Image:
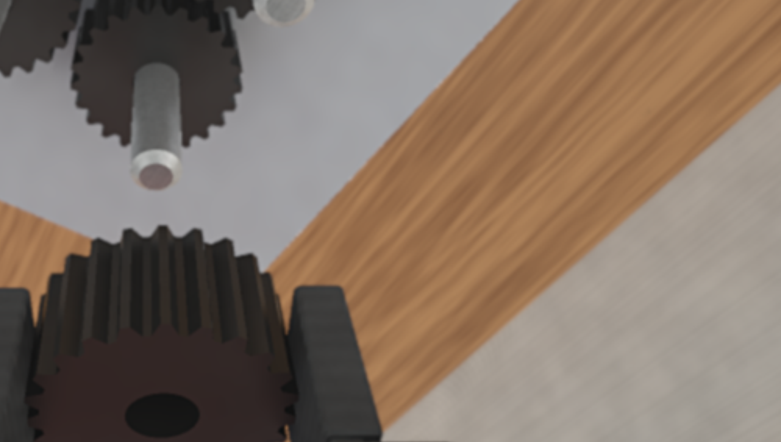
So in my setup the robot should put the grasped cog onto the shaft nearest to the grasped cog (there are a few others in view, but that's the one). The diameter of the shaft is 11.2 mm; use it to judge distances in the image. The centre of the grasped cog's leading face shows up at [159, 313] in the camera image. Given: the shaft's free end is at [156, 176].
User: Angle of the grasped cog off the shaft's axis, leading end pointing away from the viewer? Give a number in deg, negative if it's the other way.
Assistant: 0
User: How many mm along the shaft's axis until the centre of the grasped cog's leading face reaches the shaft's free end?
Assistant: 28.6 mm
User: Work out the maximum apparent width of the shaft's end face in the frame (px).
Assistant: 34 px
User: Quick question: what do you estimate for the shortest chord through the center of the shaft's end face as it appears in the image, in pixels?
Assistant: 26 px
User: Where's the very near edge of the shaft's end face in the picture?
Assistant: [156, 163]
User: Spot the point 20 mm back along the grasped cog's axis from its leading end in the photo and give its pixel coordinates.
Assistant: [162, 414]
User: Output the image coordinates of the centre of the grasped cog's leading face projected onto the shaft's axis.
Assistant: [155, 280]
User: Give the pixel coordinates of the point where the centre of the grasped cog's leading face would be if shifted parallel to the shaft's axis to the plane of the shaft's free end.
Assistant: [159, 207]
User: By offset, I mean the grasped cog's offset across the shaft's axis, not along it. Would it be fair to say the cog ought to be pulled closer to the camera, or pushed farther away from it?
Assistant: pulled
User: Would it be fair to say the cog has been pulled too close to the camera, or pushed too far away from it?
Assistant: pushed
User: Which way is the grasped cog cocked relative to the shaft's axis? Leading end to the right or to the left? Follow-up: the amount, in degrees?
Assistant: left, 1 deg
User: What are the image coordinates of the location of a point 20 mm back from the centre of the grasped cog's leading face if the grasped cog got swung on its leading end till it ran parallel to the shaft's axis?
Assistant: [160, 414]
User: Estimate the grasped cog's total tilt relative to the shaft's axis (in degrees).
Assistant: 1 deg
